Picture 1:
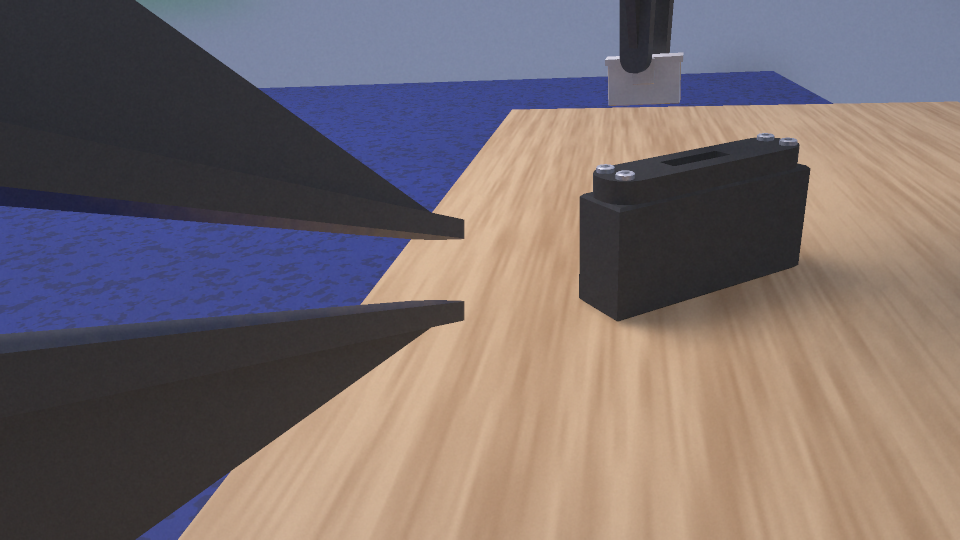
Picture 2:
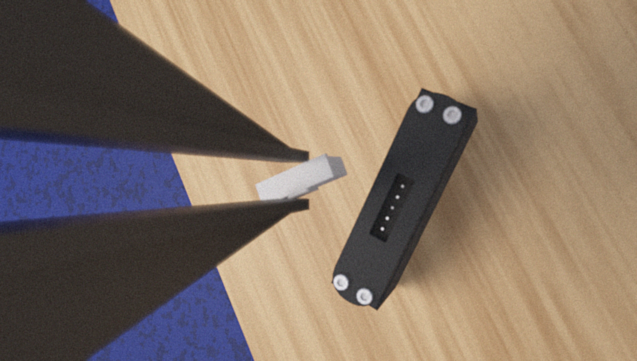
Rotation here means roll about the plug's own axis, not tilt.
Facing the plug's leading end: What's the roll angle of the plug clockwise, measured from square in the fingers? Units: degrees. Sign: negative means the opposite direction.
21
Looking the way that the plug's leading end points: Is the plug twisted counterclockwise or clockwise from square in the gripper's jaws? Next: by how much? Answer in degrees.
counterclockwise, 21°
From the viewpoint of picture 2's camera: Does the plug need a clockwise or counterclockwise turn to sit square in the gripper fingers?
clockwise
